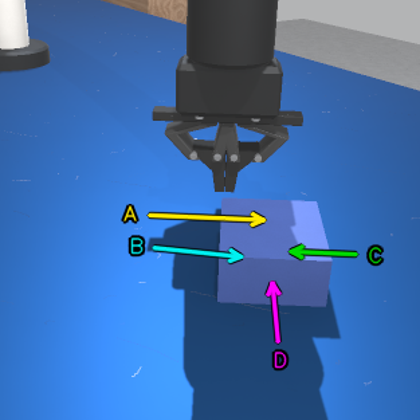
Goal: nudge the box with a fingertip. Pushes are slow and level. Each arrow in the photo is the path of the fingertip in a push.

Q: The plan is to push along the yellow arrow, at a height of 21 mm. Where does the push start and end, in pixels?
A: From (149, 215) to (263, 219)

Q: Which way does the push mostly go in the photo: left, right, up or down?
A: right

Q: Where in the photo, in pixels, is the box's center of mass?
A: (270, 248)

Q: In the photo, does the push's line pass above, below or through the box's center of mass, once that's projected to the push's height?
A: Above it

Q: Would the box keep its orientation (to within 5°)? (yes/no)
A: no
